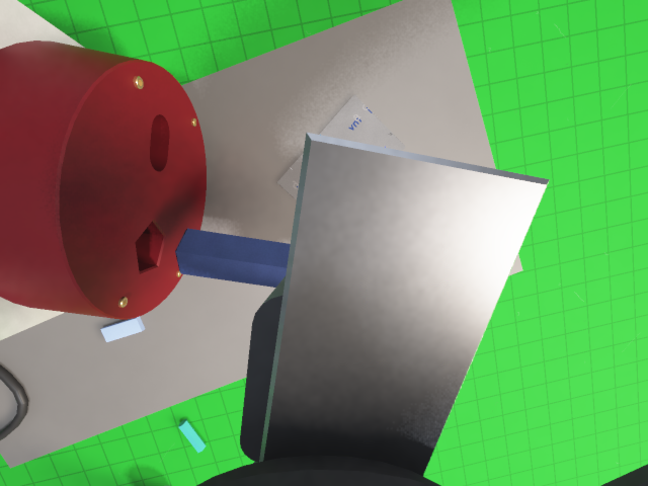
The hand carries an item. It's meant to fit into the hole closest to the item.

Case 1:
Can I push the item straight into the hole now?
No. Tilt the item's rear end 2° farther from the camera, pivoting on its tip. Roll it 11° clockwise, as seen from its rear end. Shift the item 5.6 mm farther from the camera. Then slide it straight in.

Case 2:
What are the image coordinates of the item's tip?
(185,250)

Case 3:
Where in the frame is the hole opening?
(151,247)

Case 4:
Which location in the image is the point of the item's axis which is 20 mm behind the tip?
(225,256)

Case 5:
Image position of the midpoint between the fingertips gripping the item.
(318,265)

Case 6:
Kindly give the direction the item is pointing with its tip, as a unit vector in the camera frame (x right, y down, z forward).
[-0.99, -0.15, -0.05]

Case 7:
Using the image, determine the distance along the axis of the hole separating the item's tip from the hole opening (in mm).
19.1

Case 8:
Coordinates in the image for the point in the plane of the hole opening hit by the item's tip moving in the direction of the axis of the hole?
(146,244)

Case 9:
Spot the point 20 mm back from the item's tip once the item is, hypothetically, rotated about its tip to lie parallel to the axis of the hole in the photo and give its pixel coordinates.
(225,256)
